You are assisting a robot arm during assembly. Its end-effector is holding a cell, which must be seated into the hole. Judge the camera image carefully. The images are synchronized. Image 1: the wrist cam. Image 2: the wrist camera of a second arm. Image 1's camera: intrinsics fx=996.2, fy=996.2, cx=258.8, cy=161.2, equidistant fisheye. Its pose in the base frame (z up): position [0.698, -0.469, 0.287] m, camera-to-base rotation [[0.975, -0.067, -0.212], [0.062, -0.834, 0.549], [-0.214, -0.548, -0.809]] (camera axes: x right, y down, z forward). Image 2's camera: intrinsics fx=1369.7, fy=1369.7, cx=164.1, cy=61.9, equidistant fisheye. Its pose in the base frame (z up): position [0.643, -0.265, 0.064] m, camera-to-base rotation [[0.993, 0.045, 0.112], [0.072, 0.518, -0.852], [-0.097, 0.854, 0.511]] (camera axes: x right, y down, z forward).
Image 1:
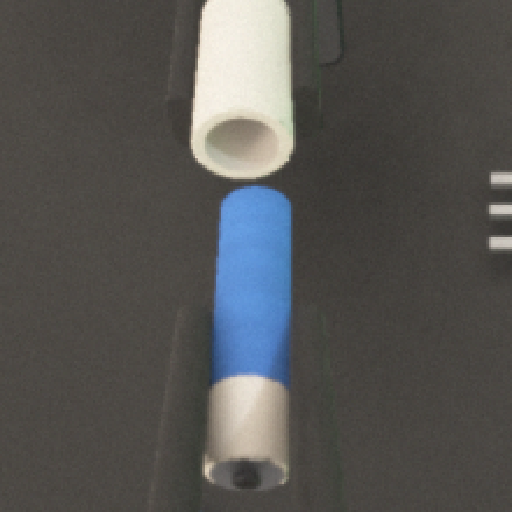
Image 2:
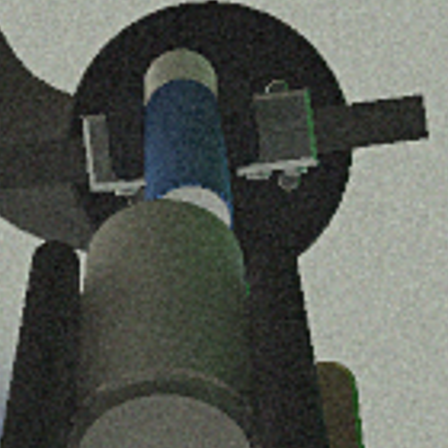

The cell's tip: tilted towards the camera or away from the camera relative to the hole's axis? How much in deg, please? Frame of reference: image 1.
0°
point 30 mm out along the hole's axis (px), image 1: (237, 292)
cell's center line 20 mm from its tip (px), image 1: (252, 317)
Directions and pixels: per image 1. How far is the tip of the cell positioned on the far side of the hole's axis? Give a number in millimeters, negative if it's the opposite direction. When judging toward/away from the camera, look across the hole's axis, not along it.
-3.9
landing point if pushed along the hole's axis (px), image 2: (192, 295)
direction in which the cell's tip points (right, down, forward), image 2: [0.02, 0.36, -0.93]
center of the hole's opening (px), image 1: (242, 145)
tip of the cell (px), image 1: (256, 208)
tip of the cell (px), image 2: (190, 222)
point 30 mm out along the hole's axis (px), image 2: (164, 149)
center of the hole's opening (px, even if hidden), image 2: (164, 267)
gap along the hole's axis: 17.1 mm
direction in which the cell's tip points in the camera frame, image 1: [0.03, -0.72, 0.69]
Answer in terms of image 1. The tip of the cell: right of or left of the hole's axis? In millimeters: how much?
2.5 mm right
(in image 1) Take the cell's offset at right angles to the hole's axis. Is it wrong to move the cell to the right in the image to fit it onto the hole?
Yes
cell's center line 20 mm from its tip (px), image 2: (185, 150)
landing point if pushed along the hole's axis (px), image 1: (257, 128)
